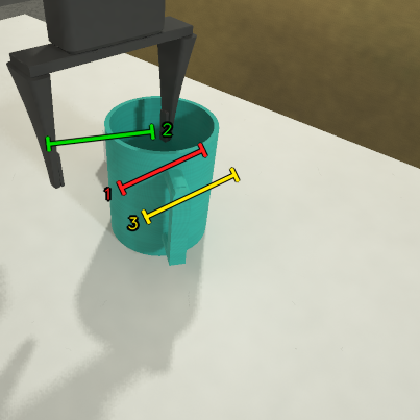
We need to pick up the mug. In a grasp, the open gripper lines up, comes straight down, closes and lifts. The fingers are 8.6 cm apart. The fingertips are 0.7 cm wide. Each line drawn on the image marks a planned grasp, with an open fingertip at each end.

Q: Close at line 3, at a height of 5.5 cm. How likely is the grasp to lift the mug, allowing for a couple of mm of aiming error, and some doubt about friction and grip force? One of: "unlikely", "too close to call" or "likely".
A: likely
